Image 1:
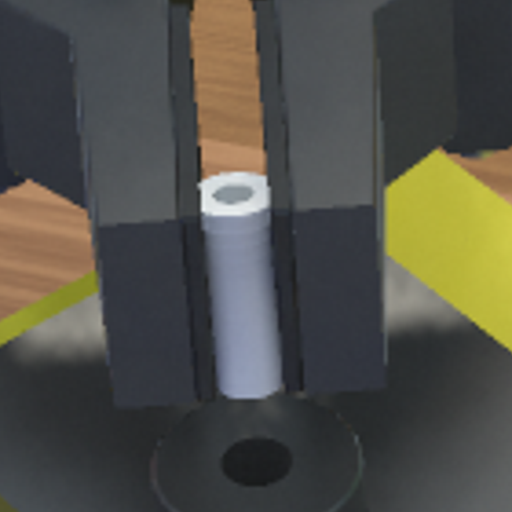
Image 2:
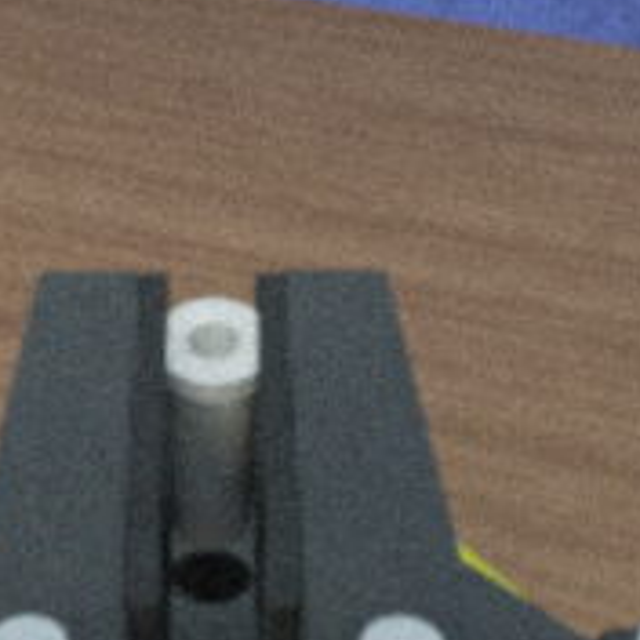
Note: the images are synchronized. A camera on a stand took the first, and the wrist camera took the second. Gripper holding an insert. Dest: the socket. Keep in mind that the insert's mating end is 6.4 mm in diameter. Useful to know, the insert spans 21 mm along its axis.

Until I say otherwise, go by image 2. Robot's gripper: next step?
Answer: Swing the insert's rear end 12 degrees further from the camera, pivoting on its bottom. Shift the insert 0.25 cm further from the camera. Then push it straight in.
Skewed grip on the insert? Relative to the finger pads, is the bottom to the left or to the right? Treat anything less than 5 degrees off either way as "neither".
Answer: neither
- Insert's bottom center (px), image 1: (250, 382)
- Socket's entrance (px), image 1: (256, 461)
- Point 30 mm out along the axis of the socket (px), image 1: (238, 229)
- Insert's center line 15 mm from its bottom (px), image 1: (238, 248)
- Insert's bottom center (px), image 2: (211, 520)
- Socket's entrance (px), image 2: (211, 576)
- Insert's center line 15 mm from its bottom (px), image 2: (213, 395)
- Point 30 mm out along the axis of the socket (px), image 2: (210, 278)
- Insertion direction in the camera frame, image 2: [0.03, 0.82, 0.57]
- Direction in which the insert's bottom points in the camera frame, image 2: [0.02, 0.69, 0.73]
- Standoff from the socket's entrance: 0.83 cm
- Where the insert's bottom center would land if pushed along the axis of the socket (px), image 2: (211, 595)
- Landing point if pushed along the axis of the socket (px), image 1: (255, 444)
